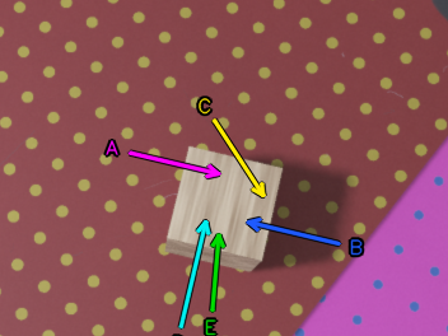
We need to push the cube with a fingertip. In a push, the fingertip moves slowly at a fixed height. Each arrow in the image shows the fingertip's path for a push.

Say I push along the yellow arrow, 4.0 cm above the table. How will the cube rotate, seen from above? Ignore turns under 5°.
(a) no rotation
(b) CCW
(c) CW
c
